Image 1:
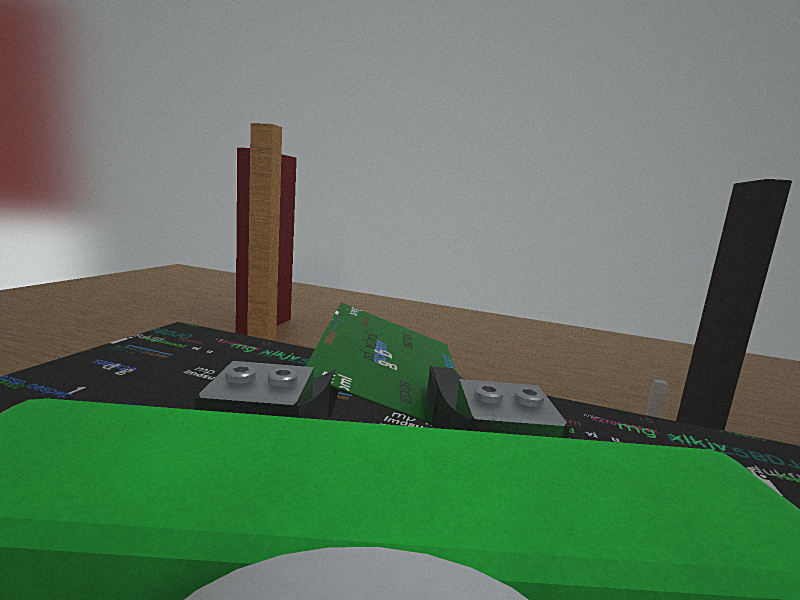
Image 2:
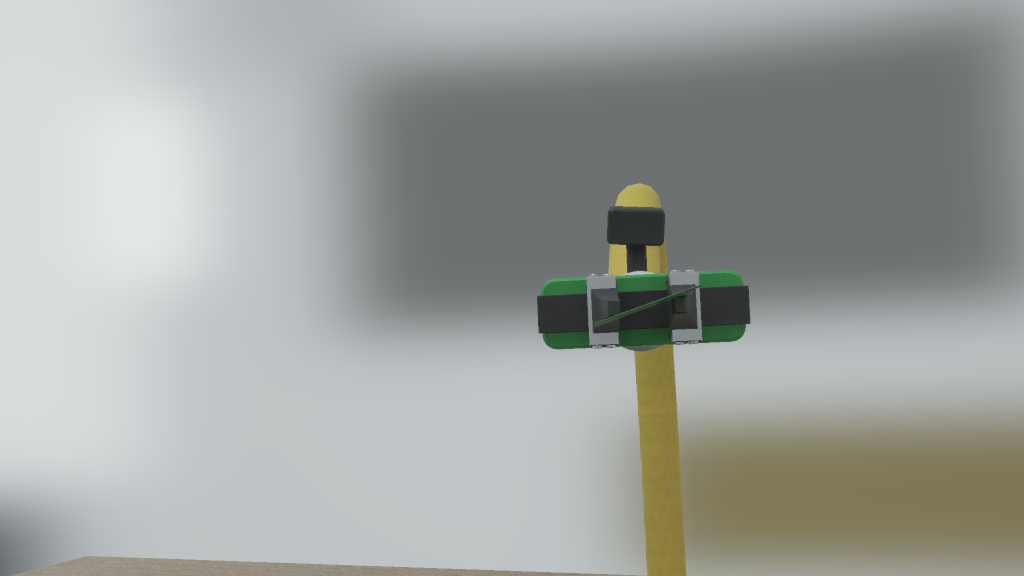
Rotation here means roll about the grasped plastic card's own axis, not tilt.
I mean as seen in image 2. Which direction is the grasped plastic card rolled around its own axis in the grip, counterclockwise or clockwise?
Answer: Counterclockwise
